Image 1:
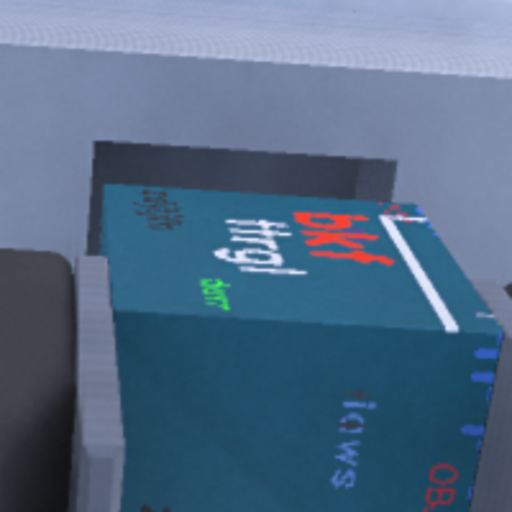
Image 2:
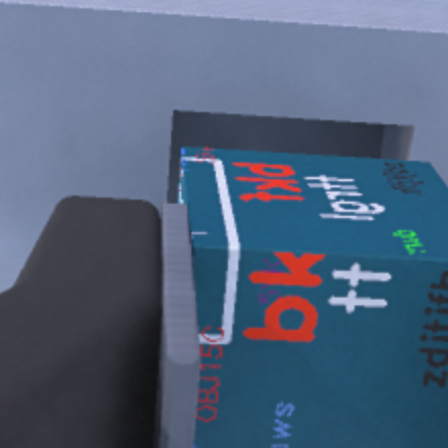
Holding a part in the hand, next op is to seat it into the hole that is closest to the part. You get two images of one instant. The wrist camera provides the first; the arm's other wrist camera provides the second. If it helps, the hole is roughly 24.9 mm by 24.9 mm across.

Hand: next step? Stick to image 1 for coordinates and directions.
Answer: It's lined up and straight, so slide it straight in.
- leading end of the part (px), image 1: (243, 340)
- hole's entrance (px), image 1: (230, 295)
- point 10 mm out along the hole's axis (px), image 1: (242, 337)
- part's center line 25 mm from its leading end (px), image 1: (280, 478)
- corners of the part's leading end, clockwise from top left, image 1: (104, 183), (416, 203), (370, 484), (83, 467)
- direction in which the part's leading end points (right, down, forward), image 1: [-0.02, -0.44, 0.90]
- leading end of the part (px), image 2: (292, 270)
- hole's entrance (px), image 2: (281, 233)
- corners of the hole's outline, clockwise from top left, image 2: (172, 110), (414, 125), (381, 346), (157, 334)
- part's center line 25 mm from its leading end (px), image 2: (325, 380)
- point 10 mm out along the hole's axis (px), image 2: (291, 266)
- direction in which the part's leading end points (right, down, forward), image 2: [-0.03, -0.44, 0.90]
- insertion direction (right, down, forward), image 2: [-0.03, -0.44, 0.90]
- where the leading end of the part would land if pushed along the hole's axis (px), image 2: (281, 234)
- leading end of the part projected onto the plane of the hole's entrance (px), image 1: (230, 294)
